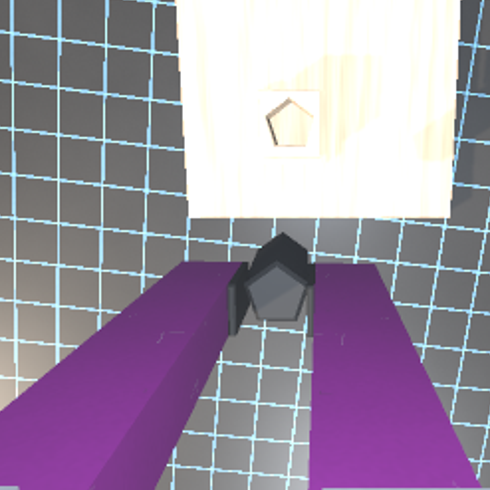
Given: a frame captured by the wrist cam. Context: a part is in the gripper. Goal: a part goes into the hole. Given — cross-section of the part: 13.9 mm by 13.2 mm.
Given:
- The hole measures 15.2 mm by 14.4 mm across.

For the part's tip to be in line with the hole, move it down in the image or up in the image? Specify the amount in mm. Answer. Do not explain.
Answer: Up, 37.9 mm
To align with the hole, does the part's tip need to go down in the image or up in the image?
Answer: Up
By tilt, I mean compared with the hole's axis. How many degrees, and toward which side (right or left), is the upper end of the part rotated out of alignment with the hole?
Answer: 1.9° to the right
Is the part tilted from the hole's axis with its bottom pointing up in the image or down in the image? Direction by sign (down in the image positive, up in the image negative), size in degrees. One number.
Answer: -2.0
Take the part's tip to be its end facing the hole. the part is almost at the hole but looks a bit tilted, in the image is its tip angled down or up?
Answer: its tip is angled up.
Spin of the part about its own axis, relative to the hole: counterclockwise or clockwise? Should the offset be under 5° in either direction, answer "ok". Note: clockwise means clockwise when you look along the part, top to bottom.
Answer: ok
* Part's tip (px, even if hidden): (282, 257)
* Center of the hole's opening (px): (289, 123)
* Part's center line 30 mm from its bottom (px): (278, 283)
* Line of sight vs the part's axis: 11.8°
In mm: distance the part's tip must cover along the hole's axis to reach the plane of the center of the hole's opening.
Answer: Unclear when looking along the axis: probably 15 to 34 mm. A look from the side would settle it.
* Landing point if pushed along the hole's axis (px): (288, 243)
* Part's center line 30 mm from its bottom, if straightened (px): (274, 279)
